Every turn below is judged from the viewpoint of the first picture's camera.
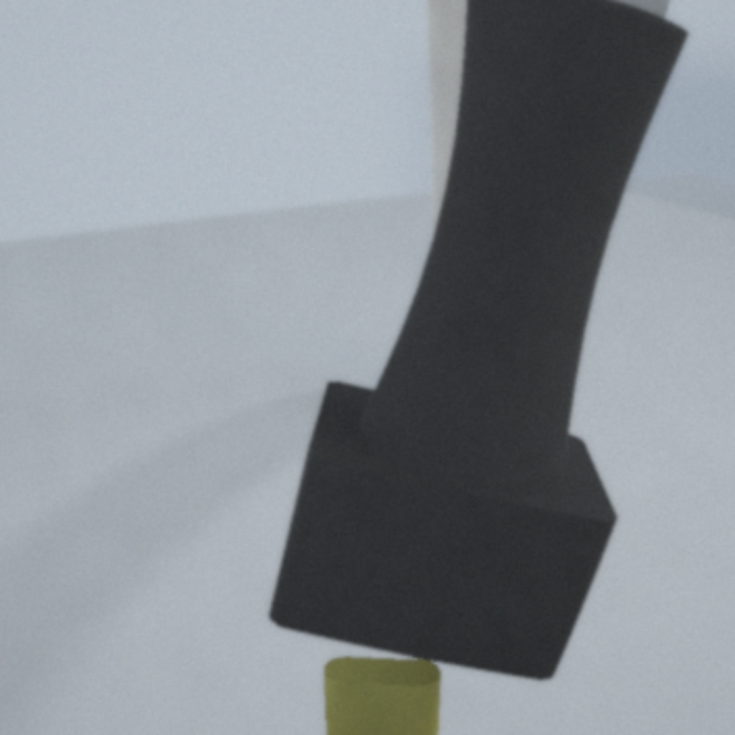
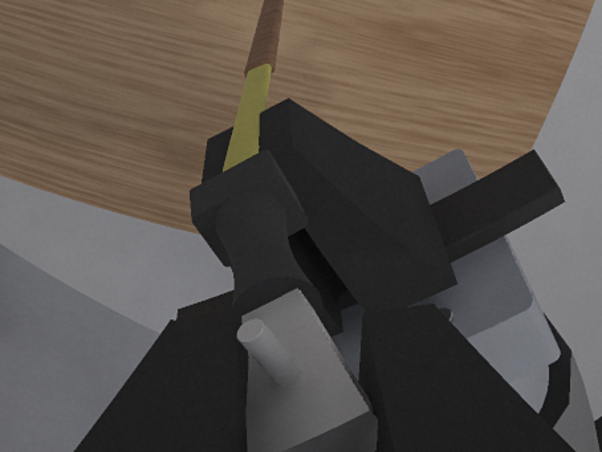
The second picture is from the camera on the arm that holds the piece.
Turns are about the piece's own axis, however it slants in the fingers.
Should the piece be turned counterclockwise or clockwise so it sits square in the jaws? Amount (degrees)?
clockwise, 24°
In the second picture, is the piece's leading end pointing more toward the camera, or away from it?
away
